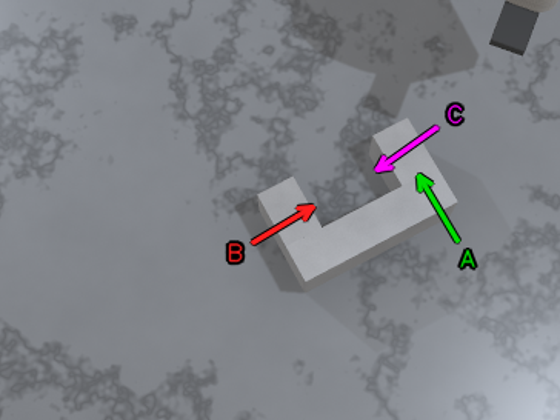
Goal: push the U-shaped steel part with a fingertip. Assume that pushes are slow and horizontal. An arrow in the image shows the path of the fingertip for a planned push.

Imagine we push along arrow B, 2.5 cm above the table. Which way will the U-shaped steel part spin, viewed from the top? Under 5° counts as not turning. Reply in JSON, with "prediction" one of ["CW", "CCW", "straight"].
{"prediction": "CW"}
